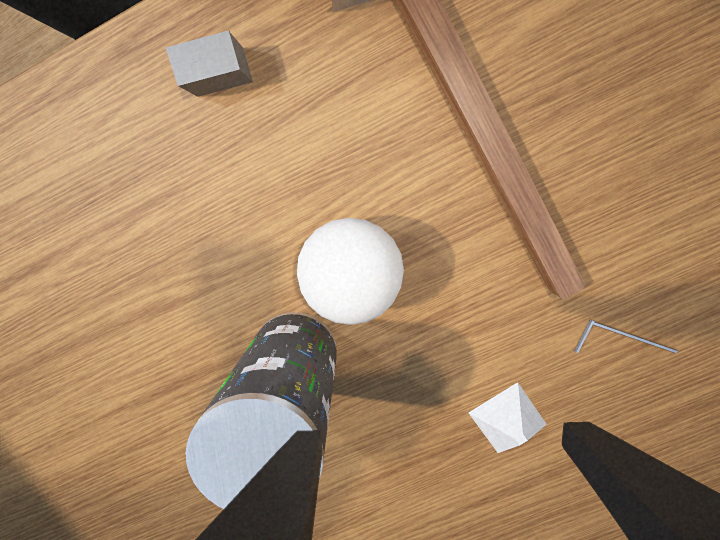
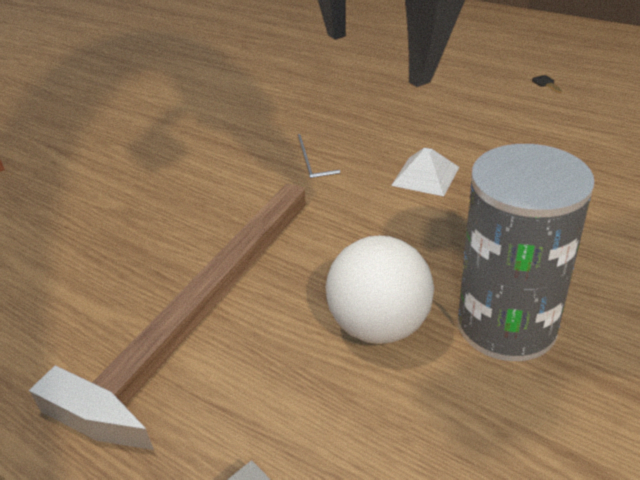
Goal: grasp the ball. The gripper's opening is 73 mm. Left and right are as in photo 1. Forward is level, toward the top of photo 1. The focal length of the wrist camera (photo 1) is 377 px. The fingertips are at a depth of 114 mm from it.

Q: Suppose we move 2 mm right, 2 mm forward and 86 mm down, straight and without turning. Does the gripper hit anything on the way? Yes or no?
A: No

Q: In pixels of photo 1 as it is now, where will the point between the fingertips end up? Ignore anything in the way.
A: (411, 326)

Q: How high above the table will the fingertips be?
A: 94 mm

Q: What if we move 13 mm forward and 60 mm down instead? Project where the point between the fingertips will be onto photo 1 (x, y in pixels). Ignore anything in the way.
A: (414, 326)

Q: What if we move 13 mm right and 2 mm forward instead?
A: (486, 430)

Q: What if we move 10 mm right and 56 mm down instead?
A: (437, 355)

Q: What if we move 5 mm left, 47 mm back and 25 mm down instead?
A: (411, 499)
